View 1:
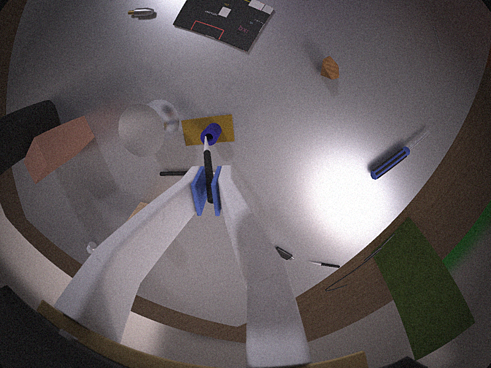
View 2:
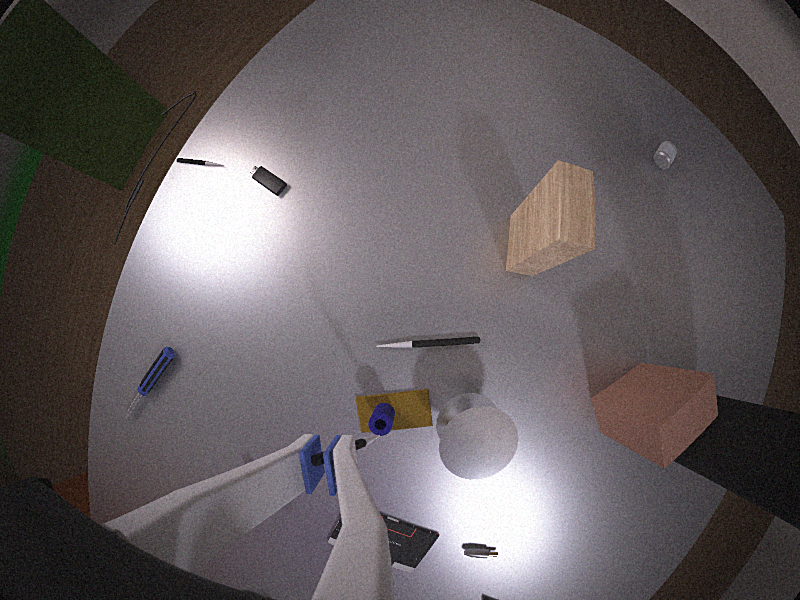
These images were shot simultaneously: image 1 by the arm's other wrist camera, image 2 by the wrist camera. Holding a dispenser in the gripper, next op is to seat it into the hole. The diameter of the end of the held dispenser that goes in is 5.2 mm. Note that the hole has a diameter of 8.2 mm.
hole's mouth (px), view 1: (208, 137)
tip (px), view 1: (205, 136)
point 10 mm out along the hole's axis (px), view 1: (206, 140)
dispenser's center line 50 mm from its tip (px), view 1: (208, 170)
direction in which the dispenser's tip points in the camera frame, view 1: [-0.21, -0.67, 0.71]
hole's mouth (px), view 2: (380, 424)
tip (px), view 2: (379, 435)
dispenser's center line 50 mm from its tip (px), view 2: (344, 449)
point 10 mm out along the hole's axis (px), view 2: (378, 429)
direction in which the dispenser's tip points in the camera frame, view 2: [0.29, 0.25, 0.93]
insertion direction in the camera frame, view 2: [0.05, 0.06, 1.00]
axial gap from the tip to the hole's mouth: 10.9 mm
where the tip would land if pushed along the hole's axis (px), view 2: (381, 430)
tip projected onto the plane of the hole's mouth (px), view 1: (208, 133)
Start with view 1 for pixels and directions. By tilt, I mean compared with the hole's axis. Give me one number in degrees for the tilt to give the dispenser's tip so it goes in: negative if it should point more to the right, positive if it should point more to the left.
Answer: -13°
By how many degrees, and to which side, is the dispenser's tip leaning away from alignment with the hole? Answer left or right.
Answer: 13 degrees, left
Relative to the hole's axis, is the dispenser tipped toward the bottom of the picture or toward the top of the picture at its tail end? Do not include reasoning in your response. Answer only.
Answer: down
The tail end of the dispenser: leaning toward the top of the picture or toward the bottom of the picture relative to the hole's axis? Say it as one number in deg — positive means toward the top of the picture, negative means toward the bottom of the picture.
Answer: -12
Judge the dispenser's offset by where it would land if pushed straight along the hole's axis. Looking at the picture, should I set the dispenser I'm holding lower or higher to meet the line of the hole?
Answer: lower
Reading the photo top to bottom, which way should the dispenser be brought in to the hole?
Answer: Toward the bottom
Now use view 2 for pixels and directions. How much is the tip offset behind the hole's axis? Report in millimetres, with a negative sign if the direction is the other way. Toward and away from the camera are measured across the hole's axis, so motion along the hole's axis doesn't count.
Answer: 3.7
